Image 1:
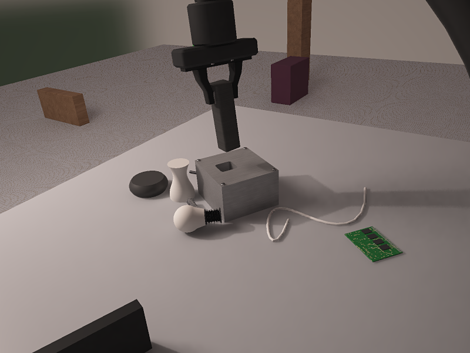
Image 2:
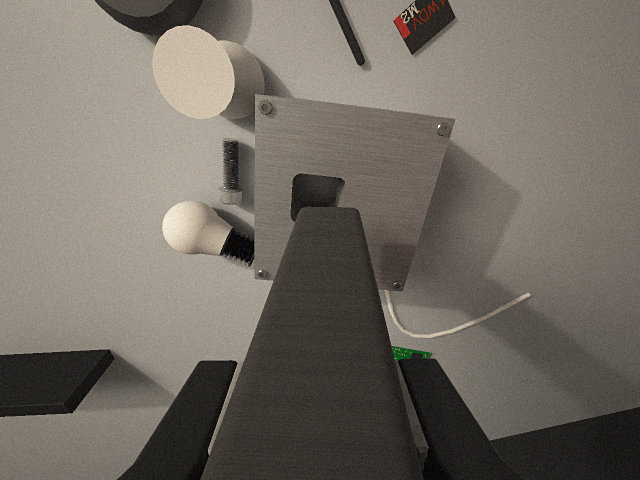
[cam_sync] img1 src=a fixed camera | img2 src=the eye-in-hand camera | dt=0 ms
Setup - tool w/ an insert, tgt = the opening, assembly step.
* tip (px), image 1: (229, 147)
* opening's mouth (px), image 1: (226, 166)
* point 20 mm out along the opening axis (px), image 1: (225, 155)
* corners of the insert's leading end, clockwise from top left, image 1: (217, 147), (231, 141), (241, 146), (226, 152)
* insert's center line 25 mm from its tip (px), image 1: (227, 133)
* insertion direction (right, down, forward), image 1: [0.06, 0.88, 0.47]
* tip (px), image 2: (328, 235)
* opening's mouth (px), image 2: (317, 201)
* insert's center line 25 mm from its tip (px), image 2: (327, 260)
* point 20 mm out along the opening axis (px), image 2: (317, 213)
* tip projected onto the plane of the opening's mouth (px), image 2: (326, 209)
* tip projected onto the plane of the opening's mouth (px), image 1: (230, 166)
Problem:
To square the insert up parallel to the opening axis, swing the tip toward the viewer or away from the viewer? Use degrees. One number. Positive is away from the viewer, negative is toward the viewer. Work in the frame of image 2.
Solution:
-2
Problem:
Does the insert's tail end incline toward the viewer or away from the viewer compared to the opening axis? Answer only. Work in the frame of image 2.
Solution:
toward
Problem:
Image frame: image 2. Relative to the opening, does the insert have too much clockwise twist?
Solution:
No.
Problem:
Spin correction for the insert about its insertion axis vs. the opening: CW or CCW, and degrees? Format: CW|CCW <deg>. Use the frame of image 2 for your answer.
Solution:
CW 6
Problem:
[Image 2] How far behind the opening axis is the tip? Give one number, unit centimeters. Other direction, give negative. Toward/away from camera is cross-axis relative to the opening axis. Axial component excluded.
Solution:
0.54
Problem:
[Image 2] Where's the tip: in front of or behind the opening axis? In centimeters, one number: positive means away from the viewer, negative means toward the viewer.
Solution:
0.54
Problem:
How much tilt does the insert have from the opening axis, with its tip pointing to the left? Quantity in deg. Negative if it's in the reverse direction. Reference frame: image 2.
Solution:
-3
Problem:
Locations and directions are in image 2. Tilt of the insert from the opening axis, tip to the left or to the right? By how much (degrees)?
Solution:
3 deg right
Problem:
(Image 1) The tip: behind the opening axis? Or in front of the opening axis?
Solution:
in front
